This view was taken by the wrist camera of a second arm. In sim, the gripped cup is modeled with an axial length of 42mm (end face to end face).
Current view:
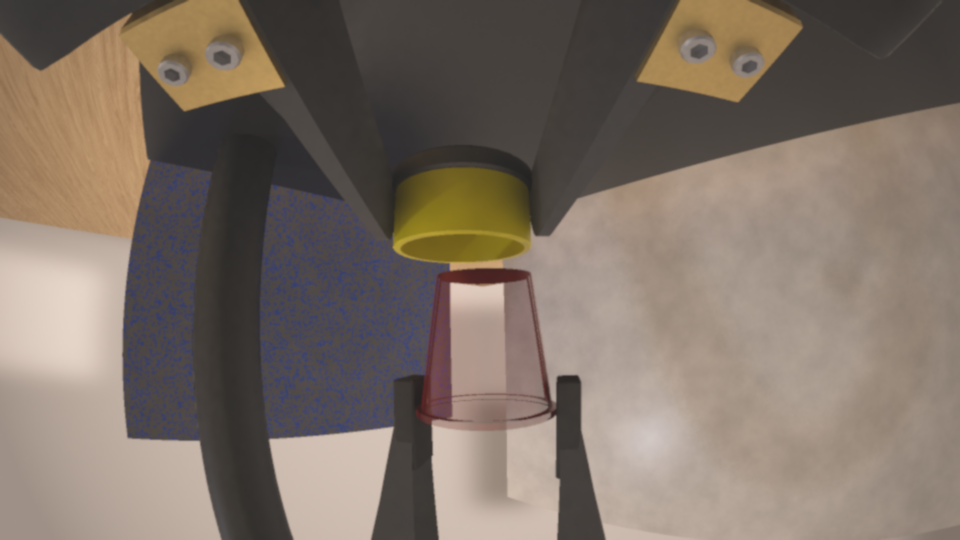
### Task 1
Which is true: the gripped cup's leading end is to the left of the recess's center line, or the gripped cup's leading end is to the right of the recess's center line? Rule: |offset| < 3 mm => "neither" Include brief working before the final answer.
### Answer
Leading end at (484, 275), recess at (462, 250)
Gap along the axis ≈ 7.6 mm
Pushed straight in, it lands at (483, 251)
Its miss has a component of 21.3 px right
Scale that way ≈ 3.28 px/mm
Offset = 21.3 / 3.28 = 6.5 mm
Answer: right
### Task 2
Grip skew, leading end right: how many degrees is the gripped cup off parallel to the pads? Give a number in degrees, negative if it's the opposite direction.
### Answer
0
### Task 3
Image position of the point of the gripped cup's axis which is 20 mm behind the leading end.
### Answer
(485, 341)
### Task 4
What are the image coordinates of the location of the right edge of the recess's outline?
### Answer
(524, 249)
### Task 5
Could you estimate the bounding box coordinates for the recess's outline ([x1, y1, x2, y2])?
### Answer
[400, 234, 524, 262]
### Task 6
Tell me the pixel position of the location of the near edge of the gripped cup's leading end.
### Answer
(485, 267)
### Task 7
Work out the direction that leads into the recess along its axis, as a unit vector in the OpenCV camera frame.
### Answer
[-0.02, -0.99, 0.17]
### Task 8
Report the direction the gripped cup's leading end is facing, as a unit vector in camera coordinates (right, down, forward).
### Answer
[-0.02, -0.99, 0.16]
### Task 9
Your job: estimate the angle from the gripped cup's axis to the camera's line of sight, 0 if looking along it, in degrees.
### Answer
82
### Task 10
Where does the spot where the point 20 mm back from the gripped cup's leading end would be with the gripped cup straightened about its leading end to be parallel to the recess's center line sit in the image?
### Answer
(485, 341)
